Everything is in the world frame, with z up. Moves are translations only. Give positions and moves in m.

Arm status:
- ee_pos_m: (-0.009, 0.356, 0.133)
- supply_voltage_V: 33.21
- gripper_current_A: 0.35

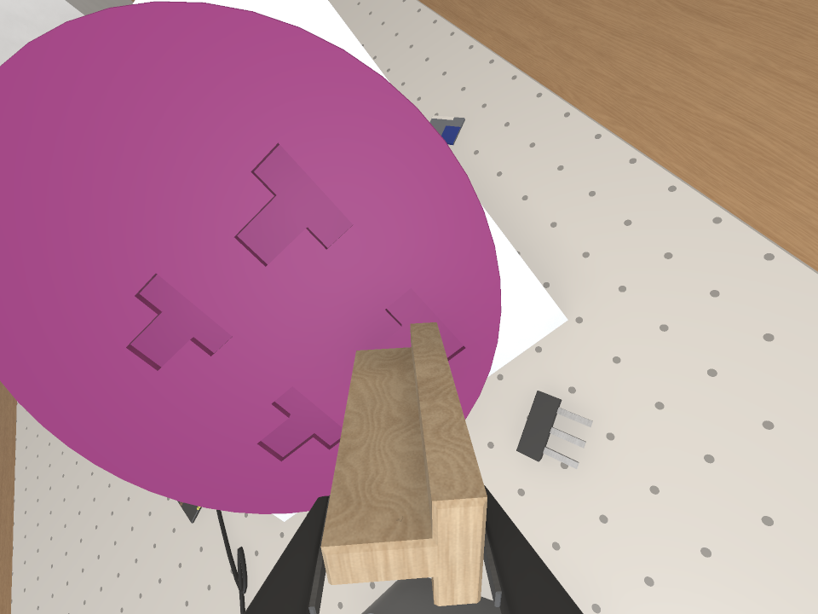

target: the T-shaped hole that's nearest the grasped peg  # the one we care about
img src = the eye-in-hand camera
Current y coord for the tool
0.356 m
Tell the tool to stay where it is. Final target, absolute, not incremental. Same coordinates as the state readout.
(-0.009, 0.356, 0.133)
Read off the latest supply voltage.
33.21 V
